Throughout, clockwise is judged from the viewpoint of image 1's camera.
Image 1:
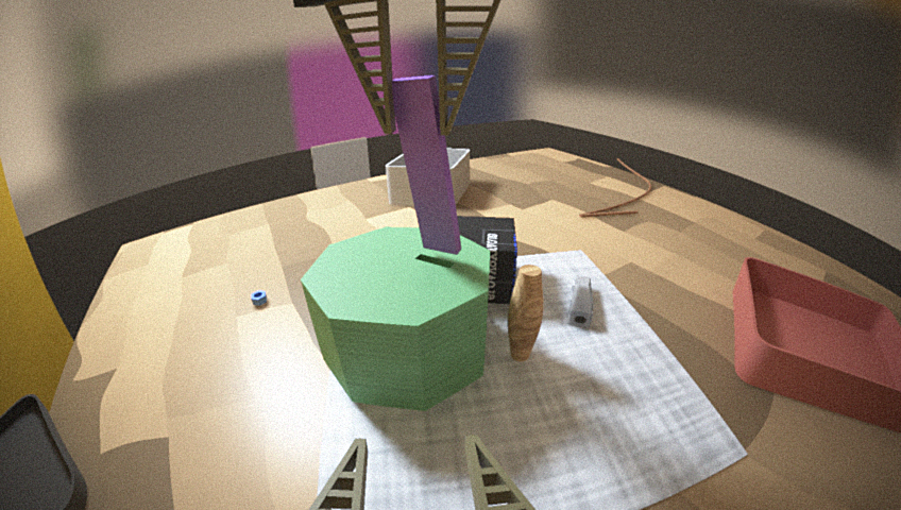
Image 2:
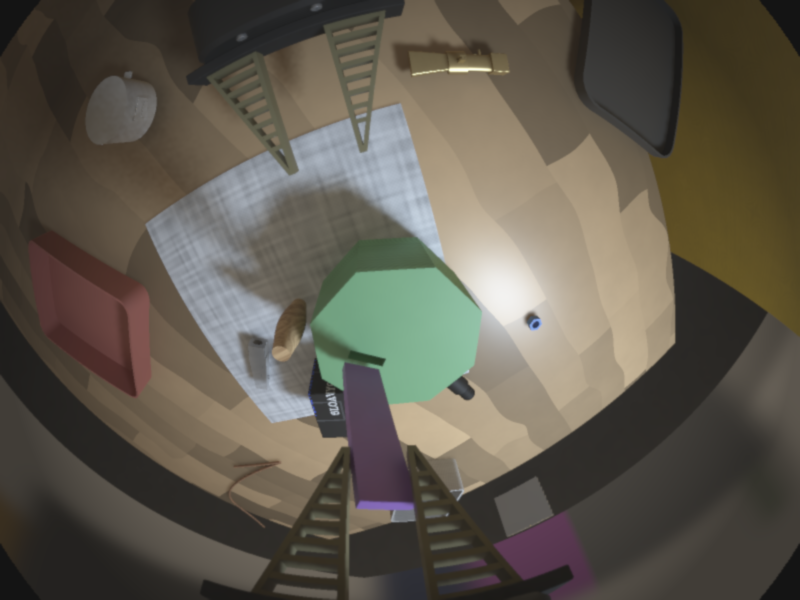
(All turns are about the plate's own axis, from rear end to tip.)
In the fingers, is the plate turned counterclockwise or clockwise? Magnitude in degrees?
18.4° clockwise
